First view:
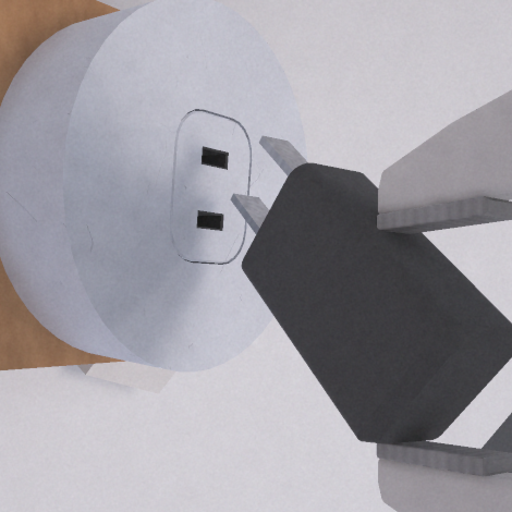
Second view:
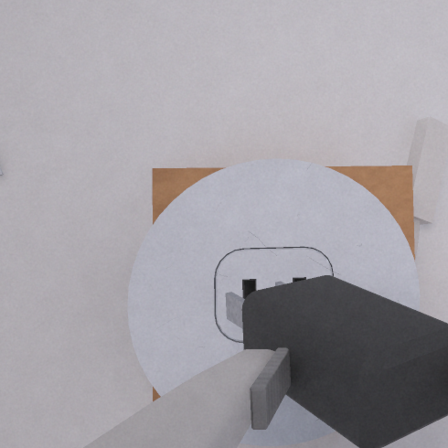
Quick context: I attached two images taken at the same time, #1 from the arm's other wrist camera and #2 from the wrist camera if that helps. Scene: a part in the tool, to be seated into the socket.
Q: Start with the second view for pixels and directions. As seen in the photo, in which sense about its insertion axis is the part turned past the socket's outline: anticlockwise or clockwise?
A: anticlockwise
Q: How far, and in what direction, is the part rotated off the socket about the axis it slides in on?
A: 4 degrees counterclockwise
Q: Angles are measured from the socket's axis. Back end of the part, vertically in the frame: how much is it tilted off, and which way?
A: 12°, down
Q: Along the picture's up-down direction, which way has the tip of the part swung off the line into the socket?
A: Upward
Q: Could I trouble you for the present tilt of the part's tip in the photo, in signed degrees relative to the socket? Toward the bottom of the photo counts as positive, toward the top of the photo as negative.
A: -12°
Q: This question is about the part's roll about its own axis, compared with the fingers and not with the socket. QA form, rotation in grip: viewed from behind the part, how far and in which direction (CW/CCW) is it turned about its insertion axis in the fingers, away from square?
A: 2° CW
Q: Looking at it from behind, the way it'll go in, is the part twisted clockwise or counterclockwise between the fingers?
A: clockwise
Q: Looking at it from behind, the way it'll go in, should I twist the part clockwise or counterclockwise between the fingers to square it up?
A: counterclockwise
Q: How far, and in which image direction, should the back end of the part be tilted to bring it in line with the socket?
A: 36° to the left
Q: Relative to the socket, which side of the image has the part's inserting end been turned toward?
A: Left
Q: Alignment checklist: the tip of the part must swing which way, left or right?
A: right
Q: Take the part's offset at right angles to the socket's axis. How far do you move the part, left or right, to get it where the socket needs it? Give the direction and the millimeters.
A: 4 mm right
